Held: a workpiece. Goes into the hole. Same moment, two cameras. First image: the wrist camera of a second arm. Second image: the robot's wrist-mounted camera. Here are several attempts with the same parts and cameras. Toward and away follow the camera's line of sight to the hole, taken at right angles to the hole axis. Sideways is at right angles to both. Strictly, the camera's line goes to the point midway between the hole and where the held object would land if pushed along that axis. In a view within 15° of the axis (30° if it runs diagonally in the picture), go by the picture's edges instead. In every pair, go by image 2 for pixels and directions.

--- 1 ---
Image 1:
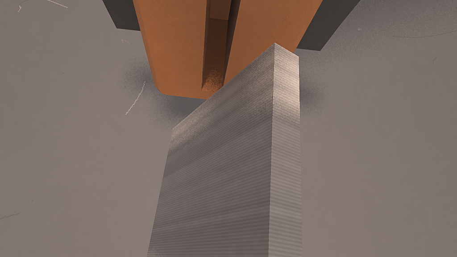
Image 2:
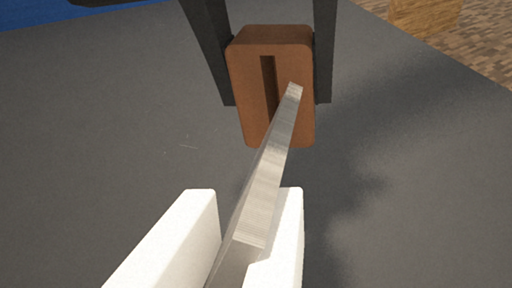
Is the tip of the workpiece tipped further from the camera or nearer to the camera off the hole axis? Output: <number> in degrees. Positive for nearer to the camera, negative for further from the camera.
-5
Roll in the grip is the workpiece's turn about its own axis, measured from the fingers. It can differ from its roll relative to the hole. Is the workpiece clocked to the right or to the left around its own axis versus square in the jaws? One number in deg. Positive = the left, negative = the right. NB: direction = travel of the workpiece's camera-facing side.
-26
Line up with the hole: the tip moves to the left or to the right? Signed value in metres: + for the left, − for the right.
0.004
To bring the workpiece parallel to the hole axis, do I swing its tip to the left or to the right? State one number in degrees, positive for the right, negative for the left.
-4
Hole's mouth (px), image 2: [273, 101]

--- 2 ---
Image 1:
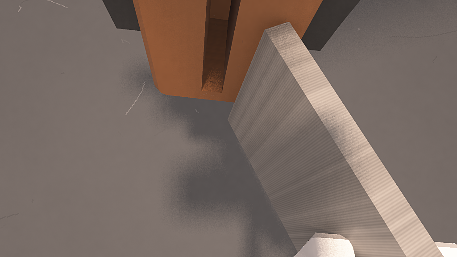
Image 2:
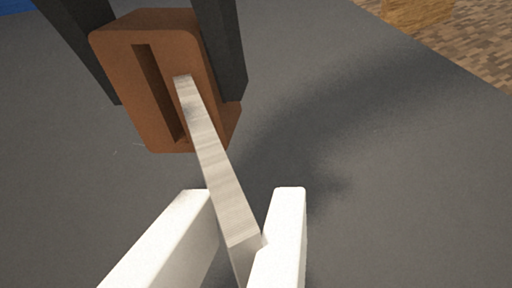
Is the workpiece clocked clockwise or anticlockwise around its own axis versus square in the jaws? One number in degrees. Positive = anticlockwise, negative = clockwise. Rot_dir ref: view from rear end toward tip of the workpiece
-3
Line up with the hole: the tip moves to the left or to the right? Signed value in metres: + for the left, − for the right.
0.015
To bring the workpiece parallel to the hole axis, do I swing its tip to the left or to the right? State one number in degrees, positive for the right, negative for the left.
23
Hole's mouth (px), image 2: [163, 100]

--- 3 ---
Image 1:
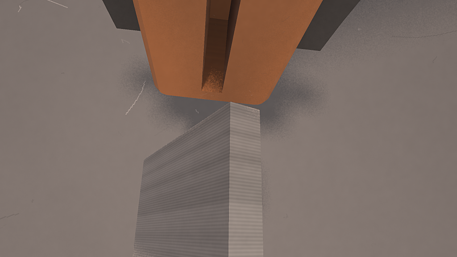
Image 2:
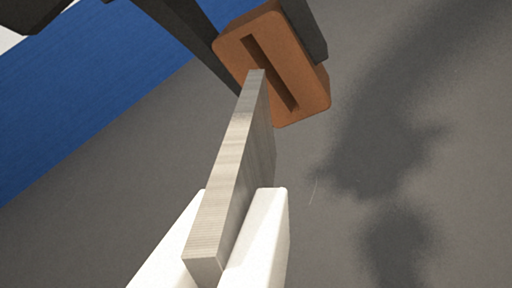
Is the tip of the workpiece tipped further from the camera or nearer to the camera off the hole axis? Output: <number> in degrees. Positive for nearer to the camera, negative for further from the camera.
-2
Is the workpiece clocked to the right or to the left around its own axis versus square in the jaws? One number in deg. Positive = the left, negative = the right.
0
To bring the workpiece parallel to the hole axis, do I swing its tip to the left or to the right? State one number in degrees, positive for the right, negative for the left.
2
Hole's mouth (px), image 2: [273, 77]

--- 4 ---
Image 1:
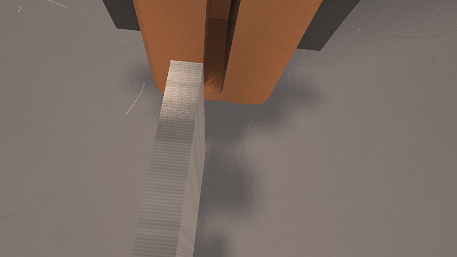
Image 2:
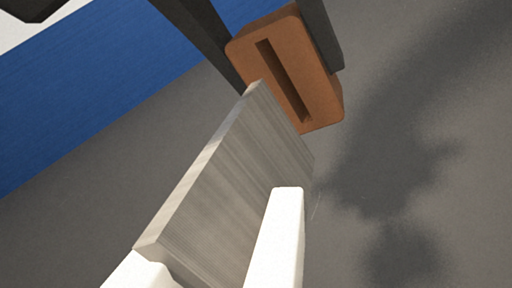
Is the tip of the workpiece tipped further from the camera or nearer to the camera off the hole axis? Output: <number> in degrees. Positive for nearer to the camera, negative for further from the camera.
-3
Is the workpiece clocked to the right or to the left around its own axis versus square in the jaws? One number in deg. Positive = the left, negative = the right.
26
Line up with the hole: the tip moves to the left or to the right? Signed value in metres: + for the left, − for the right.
0.004
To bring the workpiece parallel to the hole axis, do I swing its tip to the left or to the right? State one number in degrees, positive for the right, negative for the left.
-4
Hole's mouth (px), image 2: [286, 85]

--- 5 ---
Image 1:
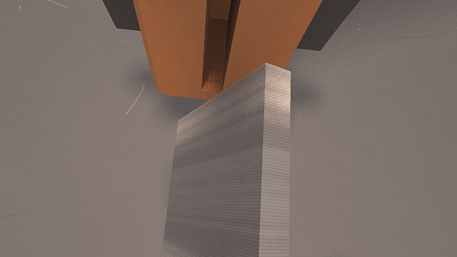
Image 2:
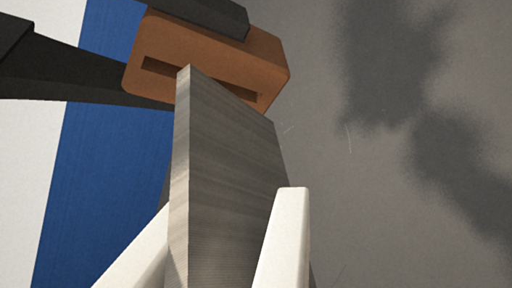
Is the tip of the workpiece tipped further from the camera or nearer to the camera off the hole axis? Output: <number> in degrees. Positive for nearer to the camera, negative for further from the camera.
1
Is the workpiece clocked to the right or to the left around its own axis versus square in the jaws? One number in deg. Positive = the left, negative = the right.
29
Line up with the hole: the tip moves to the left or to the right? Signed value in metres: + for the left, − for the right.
0.009
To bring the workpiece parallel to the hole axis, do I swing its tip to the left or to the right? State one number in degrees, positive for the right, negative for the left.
4
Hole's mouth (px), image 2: [208, 82]

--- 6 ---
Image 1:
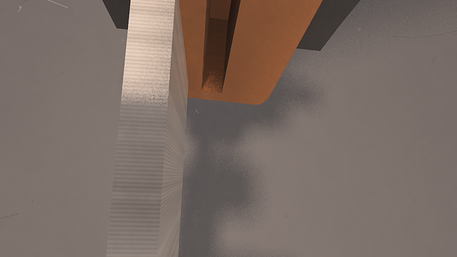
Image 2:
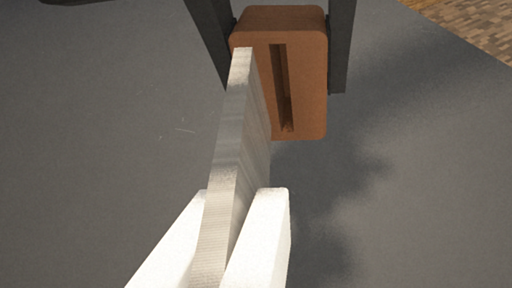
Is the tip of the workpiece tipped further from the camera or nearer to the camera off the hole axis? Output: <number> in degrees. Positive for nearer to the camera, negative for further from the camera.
10
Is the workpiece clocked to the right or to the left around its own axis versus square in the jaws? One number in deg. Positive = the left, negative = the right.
-1
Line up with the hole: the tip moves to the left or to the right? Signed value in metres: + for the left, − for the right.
-0.011
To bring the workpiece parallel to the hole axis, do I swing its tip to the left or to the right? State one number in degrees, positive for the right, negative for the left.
6
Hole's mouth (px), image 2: [283, 93]
